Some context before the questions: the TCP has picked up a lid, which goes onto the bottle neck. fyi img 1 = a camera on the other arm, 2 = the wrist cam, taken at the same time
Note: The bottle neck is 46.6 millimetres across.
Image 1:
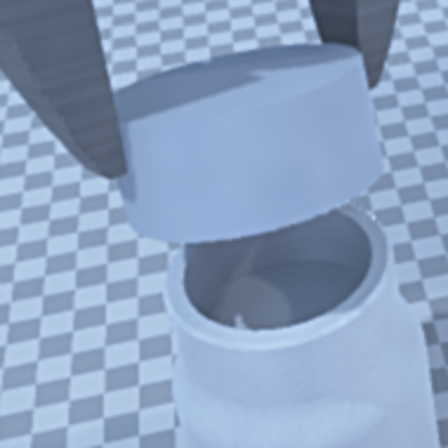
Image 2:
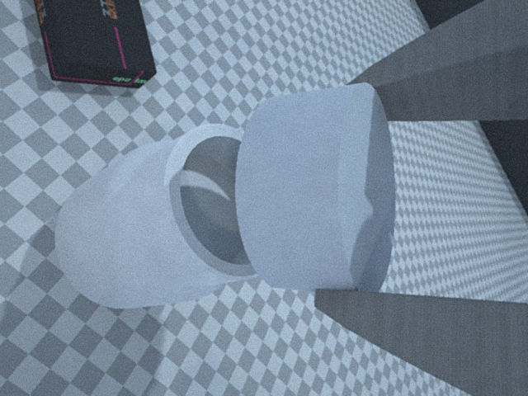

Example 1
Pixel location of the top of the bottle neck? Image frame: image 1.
[278, 263]
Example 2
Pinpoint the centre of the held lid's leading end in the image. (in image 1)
[259, 190]
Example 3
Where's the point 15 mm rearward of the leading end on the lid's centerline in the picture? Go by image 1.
[241, 119]
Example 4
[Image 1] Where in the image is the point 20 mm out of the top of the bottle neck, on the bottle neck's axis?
[261, 187]
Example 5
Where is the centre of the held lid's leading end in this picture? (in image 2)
[286, 192]
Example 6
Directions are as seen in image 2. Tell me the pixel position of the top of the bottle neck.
[236, 198]
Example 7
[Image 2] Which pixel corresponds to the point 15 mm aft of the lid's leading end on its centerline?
[341, 190]
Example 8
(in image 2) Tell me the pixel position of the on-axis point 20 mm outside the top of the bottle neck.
[287, 179]
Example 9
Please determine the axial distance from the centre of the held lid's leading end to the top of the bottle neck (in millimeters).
16.4
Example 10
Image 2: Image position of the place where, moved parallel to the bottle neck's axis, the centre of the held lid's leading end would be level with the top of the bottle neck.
[245, 206]
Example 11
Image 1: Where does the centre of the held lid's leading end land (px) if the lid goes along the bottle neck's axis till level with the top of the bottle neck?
[273, 252]
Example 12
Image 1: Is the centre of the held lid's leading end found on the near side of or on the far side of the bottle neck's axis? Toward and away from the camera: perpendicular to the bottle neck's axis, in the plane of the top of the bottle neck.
far side
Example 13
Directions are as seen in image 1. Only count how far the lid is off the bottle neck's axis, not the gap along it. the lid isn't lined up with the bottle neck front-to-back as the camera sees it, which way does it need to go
forward, toward the camera
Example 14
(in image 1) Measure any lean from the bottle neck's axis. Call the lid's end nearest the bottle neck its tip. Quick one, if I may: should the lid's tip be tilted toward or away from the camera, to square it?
Away
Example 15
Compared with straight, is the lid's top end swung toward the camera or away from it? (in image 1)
The top end is swung away from the camera.
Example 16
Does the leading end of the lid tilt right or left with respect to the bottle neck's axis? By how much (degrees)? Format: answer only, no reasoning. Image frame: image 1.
1° right
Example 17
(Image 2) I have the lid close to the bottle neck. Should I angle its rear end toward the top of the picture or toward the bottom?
Top
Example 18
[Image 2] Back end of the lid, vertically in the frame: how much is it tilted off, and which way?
16°, down
